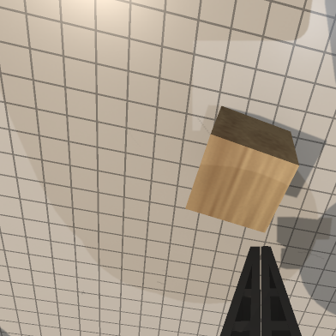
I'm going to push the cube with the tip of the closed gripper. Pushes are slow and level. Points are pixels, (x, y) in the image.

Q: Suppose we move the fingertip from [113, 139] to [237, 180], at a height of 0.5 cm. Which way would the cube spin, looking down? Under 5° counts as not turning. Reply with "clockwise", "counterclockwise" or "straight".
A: counterclockwise
